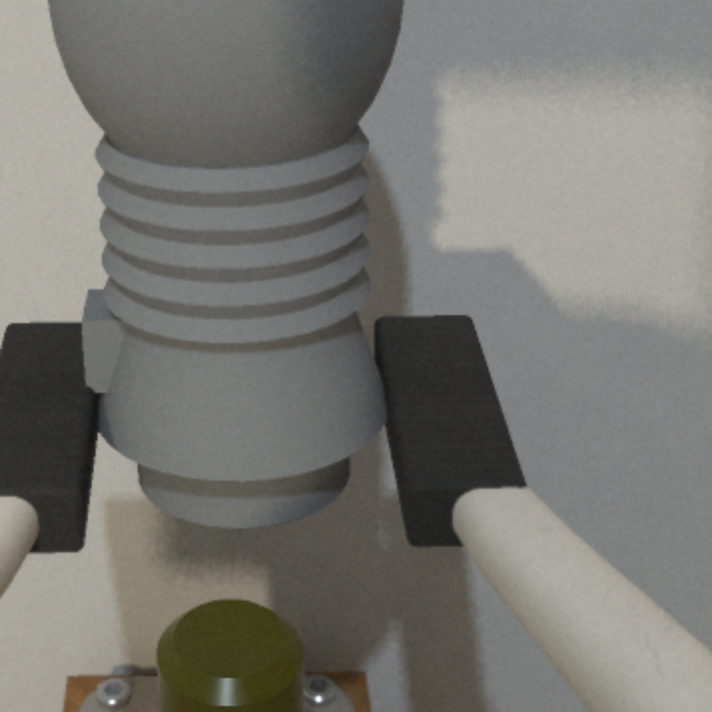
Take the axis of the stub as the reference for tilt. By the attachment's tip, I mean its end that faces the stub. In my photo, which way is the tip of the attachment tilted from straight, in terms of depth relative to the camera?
Toward the camera
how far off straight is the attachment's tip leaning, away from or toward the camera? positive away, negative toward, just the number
-5°
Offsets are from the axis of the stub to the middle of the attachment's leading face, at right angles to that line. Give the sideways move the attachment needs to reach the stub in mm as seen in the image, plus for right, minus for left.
-1.9 mm
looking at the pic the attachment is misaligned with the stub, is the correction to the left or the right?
to the left
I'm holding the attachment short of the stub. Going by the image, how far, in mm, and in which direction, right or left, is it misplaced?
1.9 mm, right
